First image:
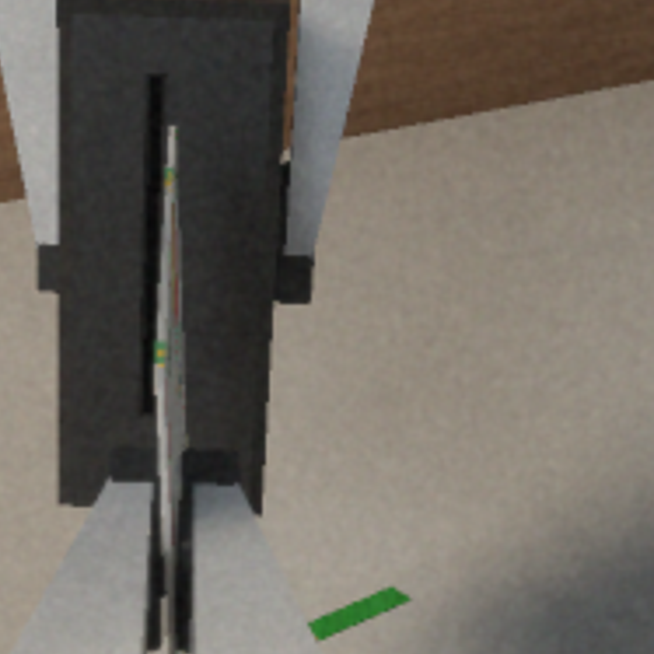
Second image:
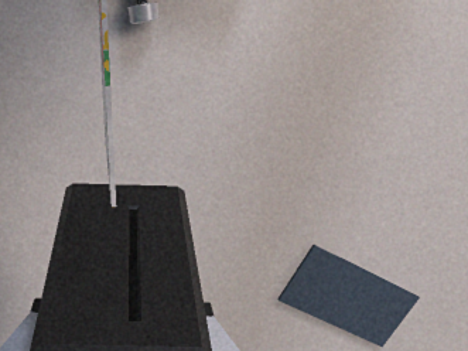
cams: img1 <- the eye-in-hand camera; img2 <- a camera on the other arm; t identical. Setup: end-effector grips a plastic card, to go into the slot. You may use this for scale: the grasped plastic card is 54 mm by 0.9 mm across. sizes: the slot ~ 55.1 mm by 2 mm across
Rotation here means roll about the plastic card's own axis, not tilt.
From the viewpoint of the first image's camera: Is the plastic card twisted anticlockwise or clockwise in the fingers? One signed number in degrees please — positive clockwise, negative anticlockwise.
-3
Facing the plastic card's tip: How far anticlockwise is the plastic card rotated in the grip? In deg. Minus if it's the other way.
-3
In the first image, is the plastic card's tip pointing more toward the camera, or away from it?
Away
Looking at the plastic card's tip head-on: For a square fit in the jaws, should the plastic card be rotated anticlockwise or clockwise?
Anticlockwise
